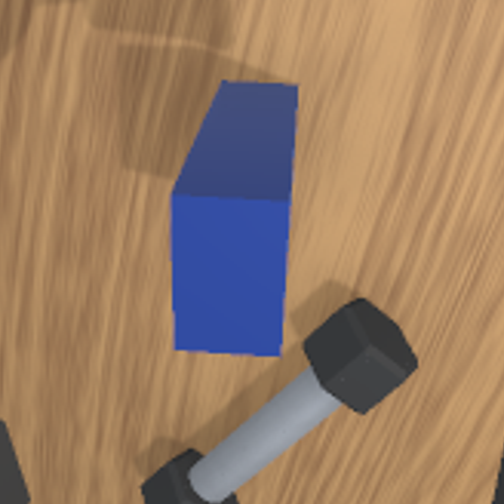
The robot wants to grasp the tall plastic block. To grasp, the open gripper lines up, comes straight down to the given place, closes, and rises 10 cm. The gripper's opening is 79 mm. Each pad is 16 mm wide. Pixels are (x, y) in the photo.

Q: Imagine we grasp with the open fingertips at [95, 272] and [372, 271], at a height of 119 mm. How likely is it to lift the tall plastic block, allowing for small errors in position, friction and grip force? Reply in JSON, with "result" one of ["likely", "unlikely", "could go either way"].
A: {"result": "could go either way"}
